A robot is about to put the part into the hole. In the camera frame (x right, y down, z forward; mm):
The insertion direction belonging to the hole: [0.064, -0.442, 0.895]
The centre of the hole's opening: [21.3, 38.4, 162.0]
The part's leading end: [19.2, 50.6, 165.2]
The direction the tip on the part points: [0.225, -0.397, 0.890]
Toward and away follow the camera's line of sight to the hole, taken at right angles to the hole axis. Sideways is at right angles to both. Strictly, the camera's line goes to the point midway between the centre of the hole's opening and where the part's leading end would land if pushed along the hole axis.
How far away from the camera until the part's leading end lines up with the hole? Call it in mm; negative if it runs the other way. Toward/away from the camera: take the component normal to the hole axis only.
-12
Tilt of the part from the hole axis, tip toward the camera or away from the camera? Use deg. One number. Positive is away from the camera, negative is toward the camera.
3
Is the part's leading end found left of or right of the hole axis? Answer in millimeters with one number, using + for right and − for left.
-3
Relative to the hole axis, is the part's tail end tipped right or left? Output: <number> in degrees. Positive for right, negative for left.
-9
